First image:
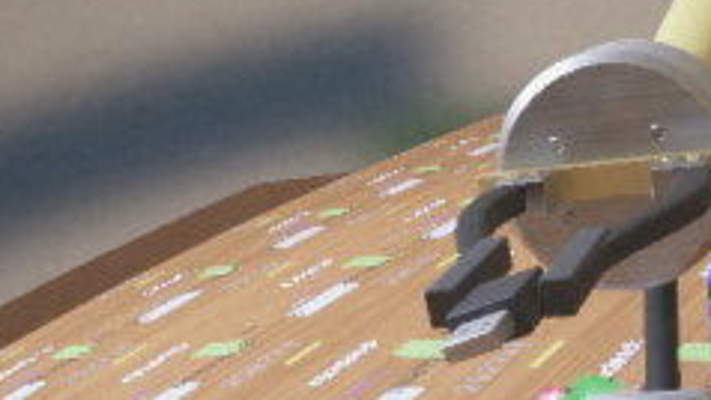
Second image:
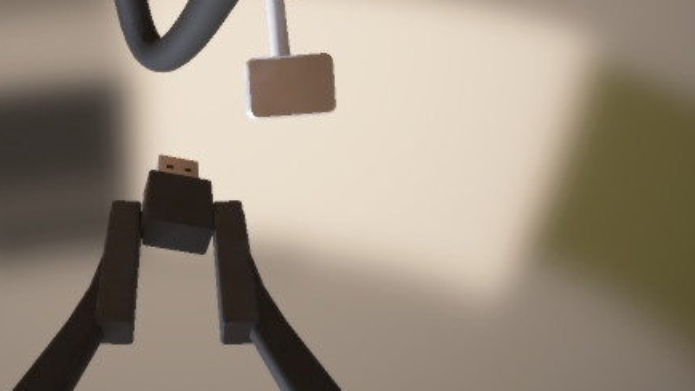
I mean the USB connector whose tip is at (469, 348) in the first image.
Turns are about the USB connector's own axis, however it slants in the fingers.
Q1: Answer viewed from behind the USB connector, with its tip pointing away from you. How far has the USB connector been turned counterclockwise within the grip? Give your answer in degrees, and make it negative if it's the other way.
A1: -13
